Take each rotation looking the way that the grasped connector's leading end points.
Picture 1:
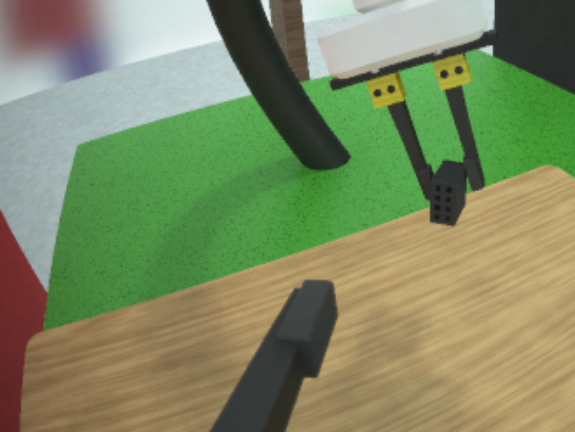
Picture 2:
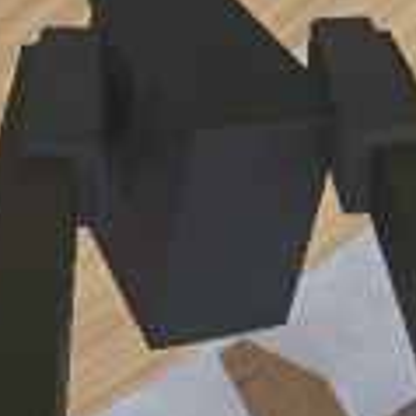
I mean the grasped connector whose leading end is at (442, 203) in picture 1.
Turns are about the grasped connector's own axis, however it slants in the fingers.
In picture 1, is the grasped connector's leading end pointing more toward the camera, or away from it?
Toward

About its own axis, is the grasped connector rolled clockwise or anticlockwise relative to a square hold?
Anticlockwise
